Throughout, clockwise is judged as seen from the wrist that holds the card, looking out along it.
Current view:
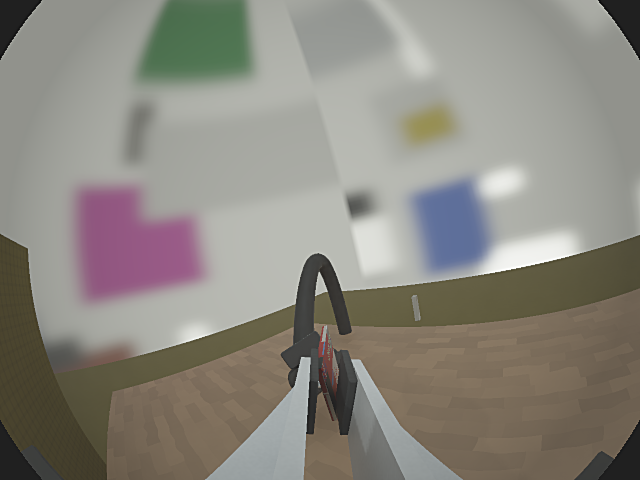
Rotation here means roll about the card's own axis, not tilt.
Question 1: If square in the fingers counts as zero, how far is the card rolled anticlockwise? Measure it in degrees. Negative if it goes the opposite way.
18
